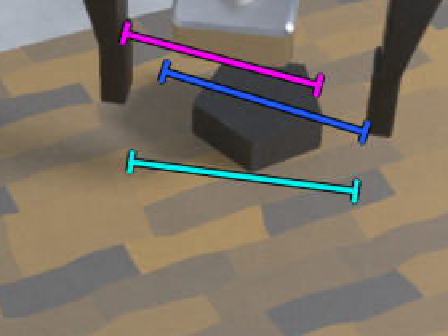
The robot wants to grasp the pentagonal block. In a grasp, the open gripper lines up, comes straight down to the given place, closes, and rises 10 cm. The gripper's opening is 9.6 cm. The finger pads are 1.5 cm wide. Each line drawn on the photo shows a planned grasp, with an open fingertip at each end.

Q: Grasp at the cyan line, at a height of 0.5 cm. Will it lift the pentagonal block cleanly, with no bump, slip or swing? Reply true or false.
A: false
